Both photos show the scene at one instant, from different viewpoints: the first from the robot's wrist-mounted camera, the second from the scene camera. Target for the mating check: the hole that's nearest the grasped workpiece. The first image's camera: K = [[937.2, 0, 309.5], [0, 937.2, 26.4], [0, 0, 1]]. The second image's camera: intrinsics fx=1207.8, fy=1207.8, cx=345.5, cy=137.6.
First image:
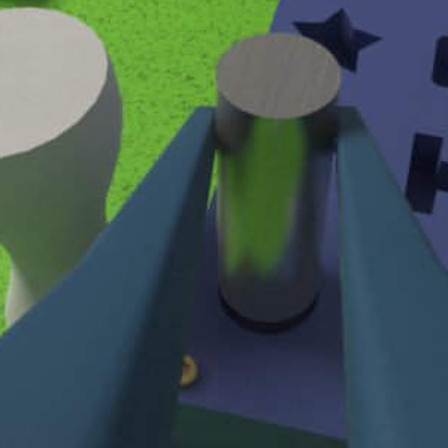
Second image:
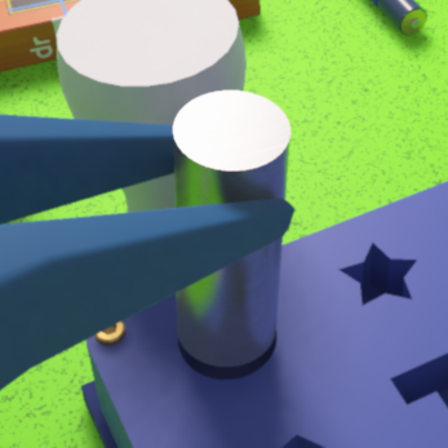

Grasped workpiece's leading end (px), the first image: [269, 276]
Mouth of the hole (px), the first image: [269, 287]
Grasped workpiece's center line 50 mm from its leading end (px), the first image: [276, 106]
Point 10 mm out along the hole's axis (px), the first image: [270, 261]
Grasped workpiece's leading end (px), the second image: [226, 326]
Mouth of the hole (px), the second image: [227, 337]
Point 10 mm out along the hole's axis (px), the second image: [225, 310]
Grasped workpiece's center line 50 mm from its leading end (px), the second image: [231, 160]
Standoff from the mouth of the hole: 4.2 mm
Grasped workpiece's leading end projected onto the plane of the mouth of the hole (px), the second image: [227, 337]
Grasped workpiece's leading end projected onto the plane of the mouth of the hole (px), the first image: [268, 287]
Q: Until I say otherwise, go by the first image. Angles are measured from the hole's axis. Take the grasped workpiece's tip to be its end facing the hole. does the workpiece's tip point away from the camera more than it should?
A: no
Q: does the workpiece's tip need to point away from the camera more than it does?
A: yes
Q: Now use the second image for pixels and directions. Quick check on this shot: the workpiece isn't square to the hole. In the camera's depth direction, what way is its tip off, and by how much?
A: Toward the camera, 2.2°
